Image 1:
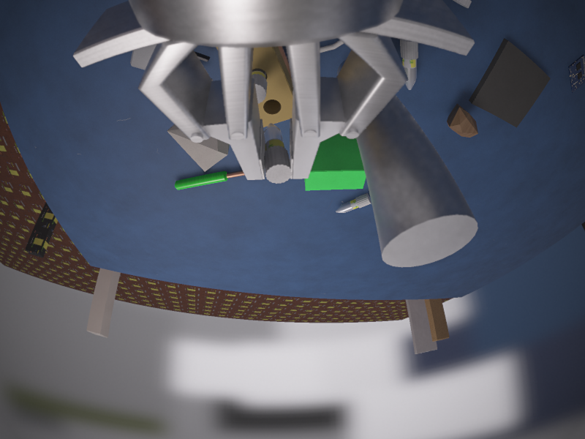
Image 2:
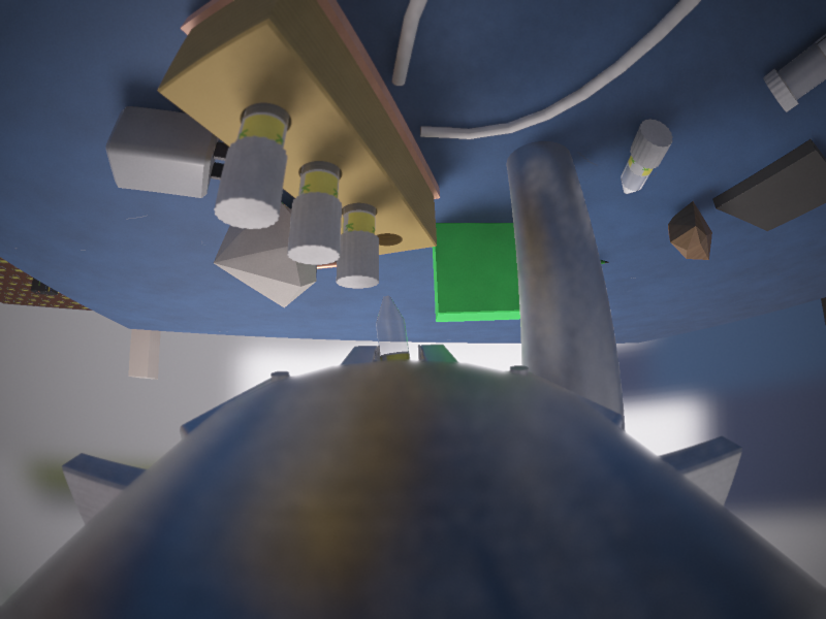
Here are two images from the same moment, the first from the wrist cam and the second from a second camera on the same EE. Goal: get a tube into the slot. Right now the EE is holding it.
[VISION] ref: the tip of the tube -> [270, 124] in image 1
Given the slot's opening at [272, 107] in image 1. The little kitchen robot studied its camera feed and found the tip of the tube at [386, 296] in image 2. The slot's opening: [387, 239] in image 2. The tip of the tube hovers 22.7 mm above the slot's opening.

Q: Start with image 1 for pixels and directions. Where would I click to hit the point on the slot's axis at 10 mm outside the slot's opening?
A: [271, 114]
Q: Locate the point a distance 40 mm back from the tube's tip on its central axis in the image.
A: [278, 170]
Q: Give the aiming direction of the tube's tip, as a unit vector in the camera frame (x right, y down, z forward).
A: [-0.15, -0.81, 0.56]
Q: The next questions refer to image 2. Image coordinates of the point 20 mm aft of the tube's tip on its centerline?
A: [394, 351]
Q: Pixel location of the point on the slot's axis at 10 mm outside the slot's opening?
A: [387, 264]
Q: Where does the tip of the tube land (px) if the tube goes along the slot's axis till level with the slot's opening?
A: [386, 238]
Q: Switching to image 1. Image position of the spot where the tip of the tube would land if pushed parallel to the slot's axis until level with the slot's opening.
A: [271, 106]
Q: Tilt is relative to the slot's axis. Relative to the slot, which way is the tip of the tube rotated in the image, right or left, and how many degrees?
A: Left, 7 degrees
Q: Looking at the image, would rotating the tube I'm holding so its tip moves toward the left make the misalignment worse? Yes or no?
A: Yes
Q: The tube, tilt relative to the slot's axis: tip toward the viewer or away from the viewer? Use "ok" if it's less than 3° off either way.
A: ok
